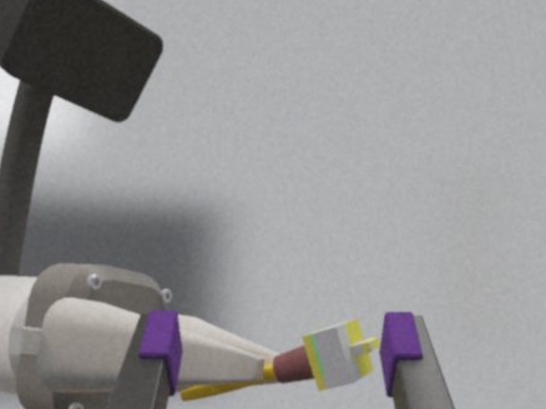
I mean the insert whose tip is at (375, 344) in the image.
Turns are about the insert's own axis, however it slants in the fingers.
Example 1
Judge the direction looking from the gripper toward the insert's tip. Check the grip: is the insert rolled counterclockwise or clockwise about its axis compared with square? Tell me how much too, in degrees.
clockwise, 14°

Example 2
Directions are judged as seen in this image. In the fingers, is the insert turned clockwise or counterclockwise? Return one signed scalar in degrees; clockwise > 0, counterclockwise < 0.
-14

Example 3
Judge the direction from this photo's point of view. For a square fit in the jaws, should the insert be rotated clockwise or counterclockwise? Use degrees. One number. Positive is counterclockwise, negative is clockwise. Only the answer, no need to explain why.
-14

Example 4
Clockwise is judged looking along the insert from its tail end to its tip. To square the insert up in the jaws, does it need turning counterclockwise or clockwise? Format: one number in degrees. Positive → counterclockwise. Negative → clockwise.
14

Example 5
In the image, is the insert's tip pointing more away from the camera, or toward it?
toward
